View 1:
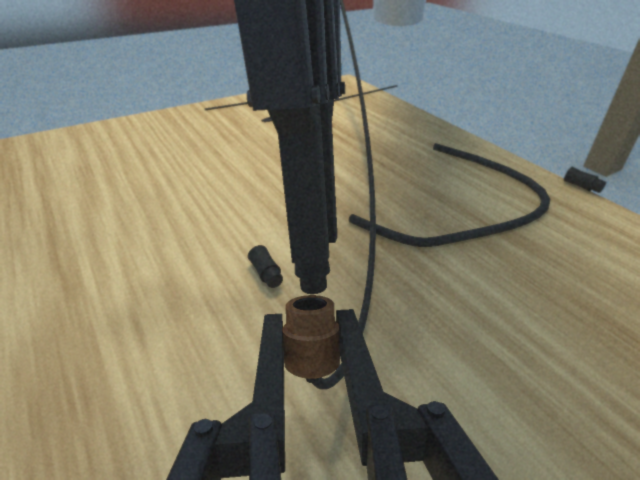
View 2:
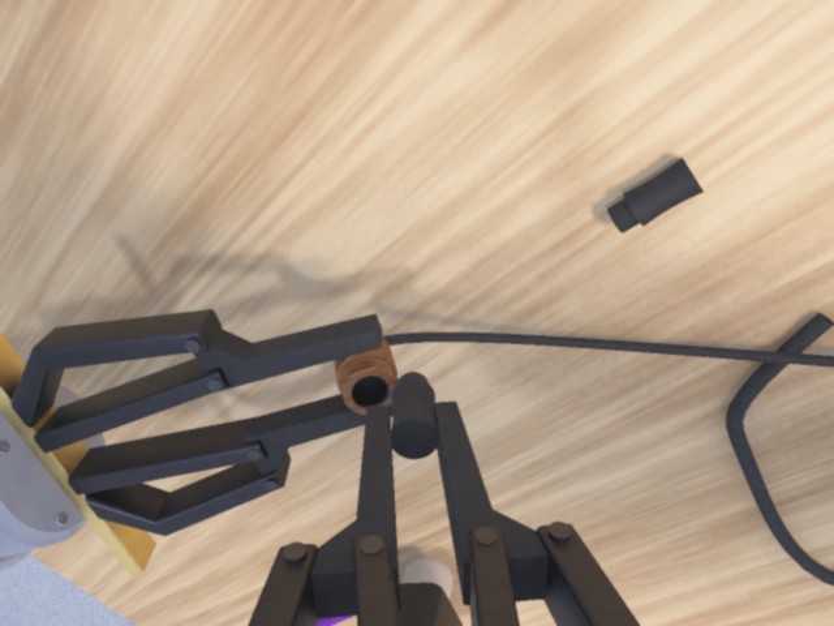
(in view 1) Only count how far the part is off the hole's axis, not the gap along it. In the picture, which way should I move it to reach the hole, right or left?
left

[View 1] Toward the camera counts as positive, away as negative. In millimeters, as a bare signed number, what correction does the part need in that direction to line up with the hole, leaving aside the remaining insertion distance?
13.5

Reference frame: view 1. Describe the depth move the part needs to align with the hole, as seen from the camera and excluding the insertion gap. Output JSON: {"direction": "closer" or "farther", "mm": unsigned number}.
{"direction": "closer", "mm": 13.5}

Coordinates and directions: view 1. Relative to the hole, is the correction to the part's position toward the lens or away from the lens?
Toward the lens

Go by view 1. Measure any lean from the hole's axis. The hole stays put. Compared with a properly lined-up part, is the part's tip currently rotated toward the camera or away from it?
The tip is rotated 9.2° away from the camera.

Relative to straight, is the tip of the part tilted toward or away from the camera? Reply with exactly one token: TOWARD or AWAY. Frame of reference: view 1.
AWAY

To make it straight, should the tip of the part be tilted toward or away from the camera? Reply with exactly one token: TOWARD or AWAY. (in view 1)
TOWARD
